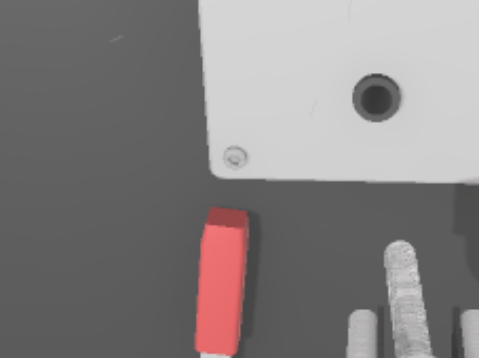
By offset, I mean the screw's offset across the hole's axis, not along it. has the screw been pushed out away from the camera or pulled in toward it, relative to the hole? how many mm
pushed out away from the camera, 22.0 mm

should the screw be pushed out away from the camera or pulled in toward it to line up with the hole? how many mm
pulled in toward the camera, 22.0 mm

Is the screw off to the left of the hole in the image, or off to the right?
It's off to the right.

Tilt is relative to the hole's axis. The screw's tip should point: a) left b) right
b
